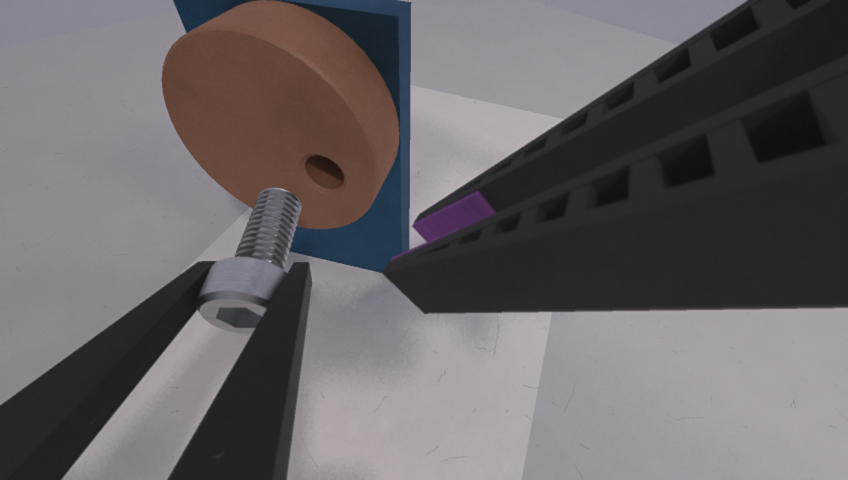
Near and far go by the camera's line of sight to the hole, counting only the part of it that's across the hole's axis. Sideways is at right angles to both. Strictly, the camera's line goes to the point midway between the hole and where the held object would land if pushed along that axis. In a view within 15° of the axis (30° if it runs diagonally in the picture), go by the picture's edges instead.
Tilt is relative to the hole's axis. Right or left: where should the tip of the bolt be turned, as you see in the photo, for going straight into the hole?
right
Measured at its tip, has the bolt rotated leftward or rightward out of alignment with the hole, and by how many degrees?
Leftward, 13°
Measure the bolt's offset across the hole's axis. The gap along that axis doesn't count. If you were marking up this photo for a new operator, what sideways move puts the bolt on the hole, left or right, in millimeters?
Right, 6.6 mm
